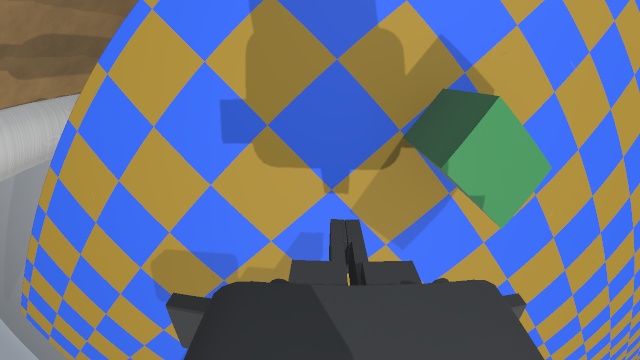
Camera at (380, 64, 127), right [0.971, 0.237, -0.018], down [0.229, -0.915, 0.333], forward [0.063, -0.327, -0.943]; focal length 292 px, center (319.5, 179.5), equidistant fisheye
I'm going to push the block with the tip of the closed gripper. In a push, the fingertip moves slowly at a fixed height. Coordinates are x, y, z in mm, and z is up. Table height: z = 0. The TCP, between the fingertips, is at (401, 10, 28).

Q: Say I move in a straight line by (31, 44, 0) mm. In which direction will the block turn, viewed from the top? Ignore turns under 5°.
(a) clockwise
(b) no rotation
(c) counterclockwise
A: a

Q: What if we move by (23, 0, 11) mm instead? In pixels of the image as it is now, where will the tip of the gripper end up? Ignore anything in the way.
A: (404, 260)

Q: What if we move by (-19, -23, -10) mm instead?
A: (287, 256)
